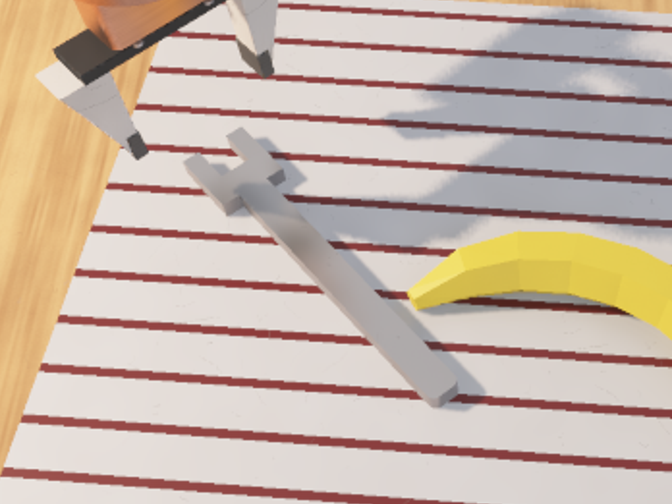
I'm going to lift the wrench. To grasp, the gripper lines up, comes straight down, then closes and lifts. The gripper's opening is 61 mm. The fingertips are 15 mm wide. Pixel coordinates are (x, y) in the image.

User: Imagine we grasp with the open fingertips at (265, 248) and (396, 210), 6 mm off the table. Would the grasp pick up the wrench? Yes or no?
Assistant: Yes
